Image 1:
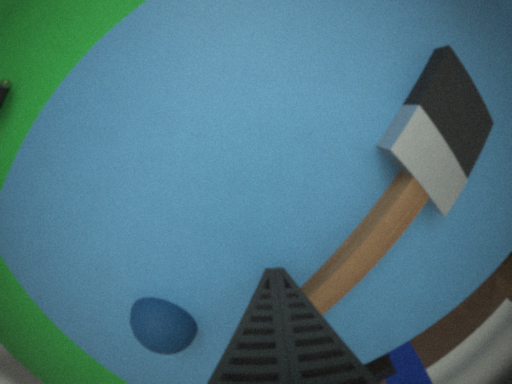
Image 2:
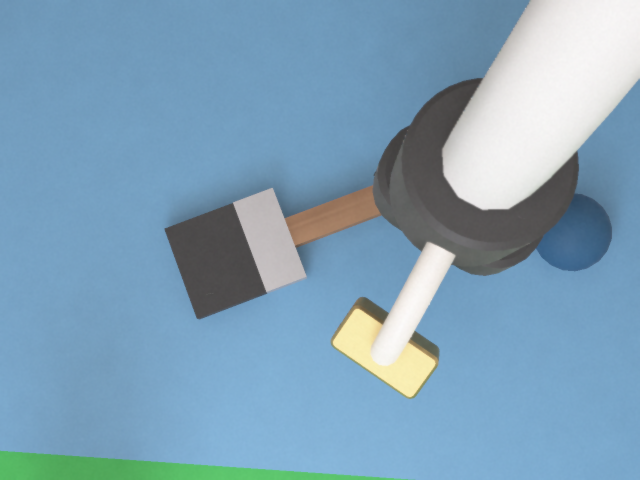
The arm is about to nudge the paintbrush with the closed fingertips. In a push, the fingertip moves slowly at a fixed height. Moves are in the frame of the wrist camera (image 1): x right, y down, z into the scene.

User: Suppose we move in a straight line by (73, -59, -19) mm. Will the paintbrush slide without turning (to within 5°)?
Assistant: Yes
